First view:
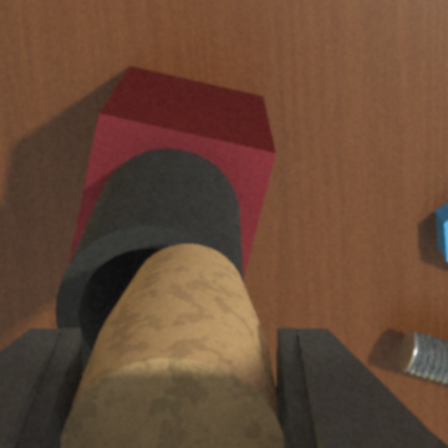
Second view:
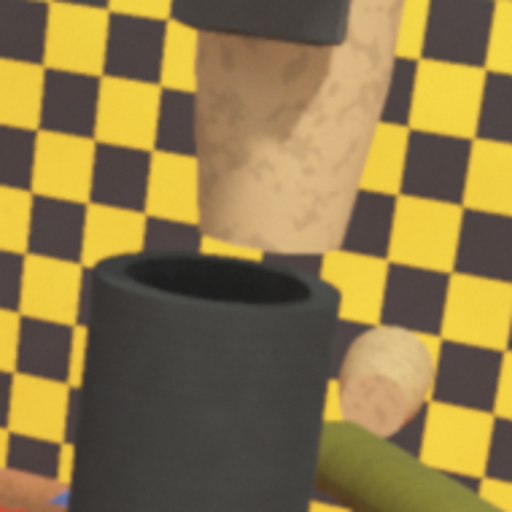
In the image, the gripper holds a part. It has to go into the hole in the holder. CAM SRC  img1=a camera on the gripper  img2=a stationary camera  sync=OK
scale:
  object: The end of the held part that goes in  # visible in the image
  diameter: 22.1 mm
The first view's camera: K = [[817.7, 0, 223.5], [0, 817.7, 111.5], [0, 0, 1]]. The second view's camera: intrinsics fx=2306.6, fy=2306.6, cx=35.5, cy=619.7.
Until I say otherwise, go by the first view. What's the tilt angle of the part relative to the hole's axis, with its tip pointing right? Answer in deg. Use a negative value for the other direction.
0

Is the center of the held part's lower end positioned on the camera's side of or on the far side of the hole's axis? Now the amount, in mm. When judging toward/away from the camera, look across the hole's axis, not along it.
Camera's side, 8 mm

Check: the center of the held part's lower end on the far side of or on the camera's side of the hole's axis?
Camera's side

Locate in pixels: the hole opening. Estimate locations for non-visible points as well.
(150, 315)

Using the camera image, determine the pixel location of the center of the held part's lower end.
(188, 296)

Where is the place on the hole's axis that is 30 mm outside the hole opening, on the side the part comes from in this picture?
(129, 430)

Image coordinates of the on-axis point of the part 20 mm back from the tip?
(181, 368)

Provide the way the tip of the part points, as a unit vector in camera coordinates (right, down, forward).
[0.00, -0.23, 0.97]

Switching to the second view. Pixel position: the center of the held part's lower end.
(269, 236)

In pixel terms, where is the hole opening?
(217, 280)

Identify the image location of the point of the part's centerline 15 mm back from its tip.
(287, 106)

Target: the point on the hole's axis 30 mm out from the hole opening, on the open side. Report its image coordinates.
(250, 25)

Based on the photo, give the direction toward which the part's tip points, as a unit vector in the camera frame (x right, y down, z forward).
[-0.10, 0.93, 0.36]

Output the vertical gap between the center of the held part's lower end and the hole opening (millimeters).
7 mm

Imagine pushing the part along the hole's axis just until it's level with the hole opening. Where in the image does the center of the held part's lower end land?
(260, 299)

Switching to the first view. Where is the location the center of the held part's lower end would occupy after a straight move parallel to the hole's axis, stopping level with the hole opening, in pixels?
(190, 275)
